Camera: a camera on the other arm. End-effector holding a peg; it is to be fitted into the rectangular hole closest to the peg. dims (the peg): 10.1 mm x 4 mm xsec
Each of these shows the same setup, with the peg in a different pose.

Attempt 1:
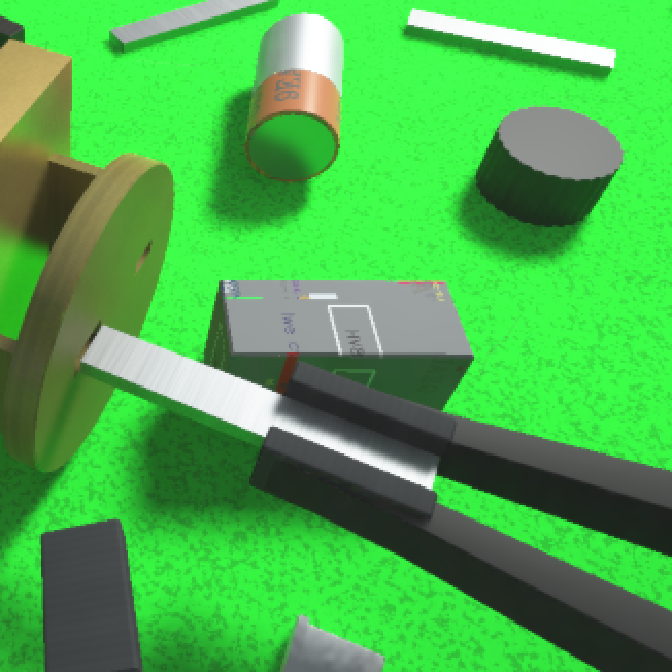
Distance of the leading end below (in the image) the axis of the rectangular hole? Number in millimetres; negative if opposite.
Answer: 0.0

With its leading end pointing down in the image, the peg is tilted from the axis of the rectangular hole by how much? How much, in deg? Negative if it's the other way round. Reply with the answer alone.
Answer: 0

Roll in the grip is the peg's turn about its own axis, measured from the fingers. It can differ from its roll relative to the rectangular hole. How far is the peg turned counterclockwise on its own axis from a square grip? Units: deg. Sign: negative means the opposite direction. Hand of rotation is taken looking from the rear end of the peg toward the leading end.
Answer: 0
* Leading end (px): [91, 348]
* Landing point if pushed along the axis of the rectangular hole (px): [88, 347]

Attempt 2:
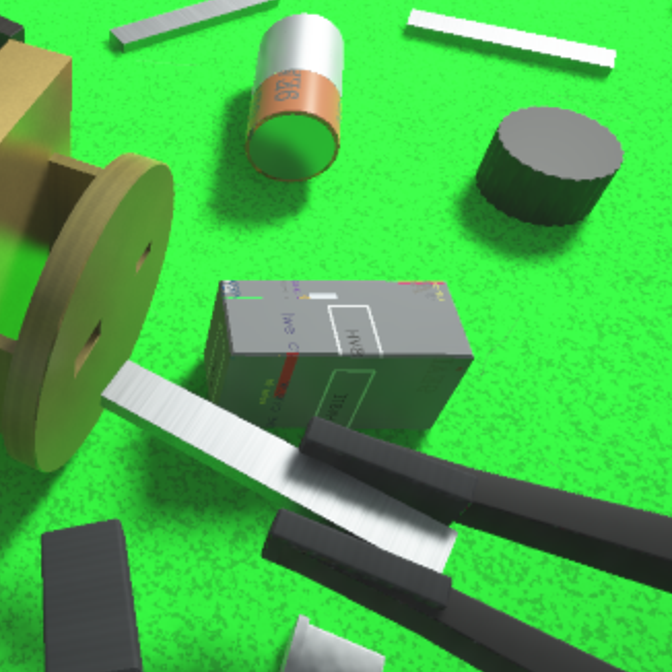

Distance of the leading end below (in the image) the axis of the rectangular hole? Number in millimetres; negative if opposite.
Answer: 4.6

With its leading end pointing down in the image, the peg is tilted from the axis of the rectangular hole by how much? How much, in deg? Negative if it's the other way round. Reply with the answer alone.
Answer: -6

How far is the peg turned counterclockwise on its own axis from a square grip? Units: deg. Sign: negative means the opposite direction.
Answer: -9
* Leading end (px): [114, 382]
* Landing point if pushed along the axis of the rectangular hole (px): [82, 369]

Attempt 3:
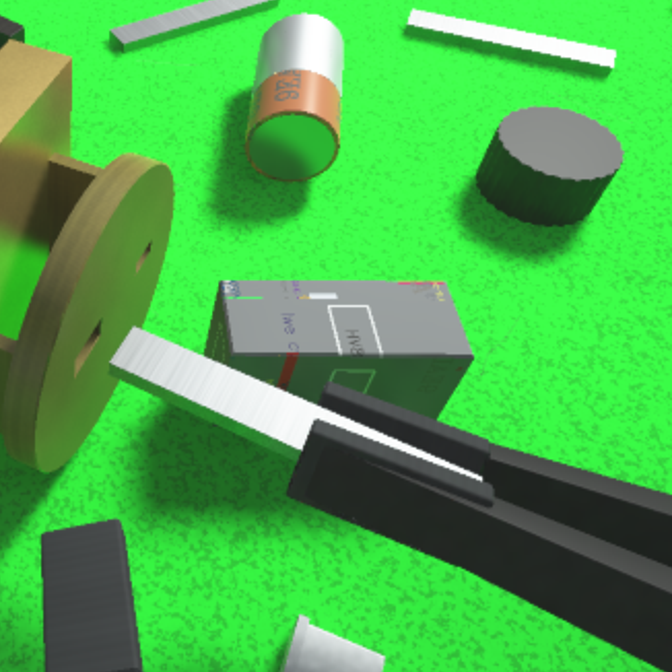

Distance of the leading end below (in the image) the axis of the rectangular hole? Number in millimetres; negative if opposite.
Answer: -1.9

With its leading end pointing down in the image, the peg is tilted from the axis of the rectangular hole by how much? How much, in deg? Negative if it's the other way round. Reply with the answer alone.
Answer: -2

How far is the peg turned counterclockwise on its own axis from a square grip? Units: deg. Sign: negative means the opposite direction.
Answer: 28
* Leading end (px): [121, 350]
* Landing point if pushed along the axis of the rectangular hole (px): [88, 337]

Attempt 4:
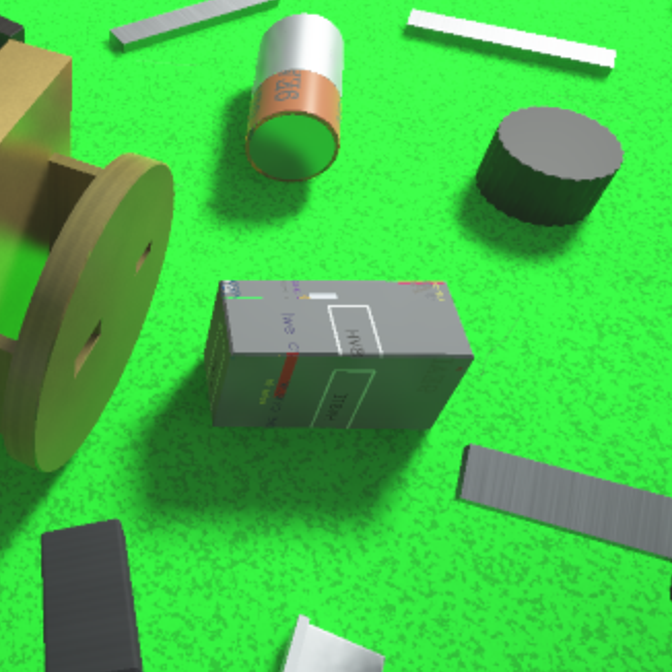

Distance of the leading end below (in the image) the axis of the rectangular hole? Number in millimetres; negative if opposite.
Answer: -4.3

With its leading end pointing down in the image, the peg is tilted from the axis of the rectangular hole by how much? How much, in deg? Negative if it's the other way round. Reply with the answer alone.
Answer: 7
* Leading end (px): [462, 471]
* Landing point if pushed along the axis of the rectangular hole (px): [105, 331]

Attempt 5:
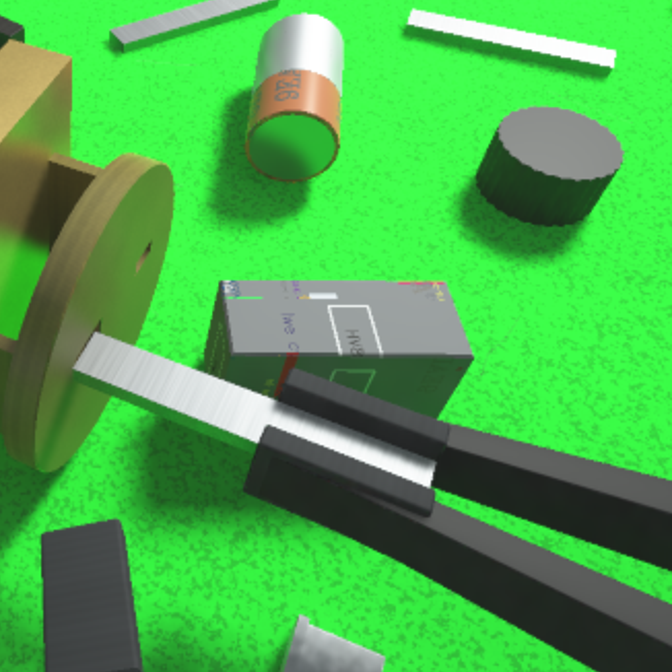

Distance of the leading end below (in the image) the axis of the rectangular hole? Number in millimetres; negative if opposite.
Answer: 1.9

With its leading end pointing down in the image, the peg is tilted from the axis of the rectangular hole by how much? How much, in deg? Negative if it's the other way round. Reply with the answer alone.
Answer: 1

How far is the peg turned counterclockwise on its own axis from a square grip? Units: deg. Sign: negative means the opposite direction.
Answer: 10
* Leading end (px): [84, 355]
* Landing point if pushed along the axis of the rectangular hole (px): [83, 355]

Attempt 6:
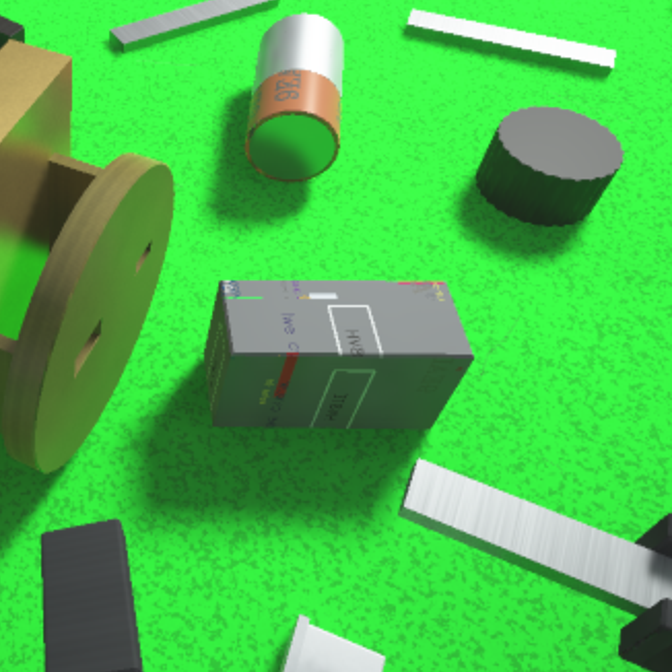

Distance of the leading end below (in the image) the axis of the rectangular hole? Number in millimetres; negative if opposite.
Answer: 1.7

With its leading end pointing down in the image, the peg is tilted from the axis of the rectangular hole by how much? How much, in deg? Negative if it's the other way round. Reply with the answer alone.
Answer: 0
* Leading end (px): [407, 486]
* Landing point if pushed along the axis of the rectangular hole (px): [85, 355]

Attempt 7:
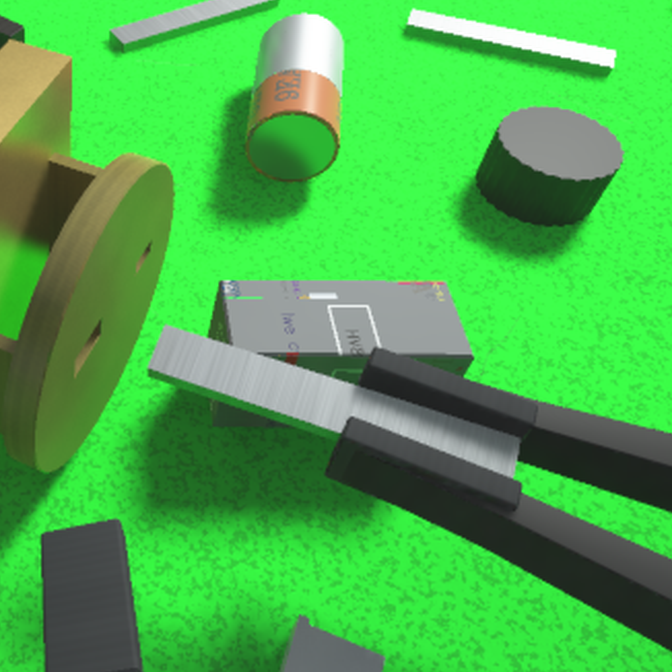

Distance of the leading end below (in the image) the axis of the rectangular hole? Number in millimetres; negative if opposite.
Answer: -4.4

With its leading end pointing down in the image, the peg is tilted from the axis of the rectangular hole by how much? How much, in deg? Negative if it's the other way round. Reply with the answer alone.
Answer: 3

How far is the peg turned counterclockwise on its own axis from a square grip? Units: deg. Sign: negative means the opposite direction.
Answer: 11
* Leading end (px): [155, 350]
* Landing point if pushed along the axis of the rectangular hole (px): [98, 327]

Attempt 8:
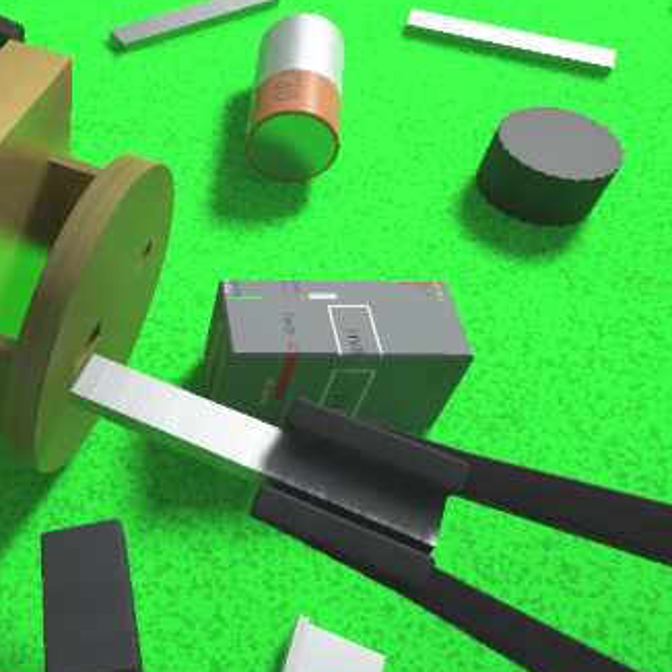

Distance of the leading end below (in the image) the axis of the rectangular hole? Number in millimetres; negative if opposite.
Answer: 6.1

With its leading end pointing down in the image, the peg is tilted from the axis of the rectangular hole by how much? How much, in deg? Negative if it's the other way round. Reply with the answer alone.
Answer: 0

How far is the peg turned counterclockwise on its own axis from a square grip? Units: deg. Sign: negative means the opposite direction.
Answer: -30
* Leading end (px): [81, 378]
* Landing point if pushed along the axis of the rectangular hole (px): [67, 372]
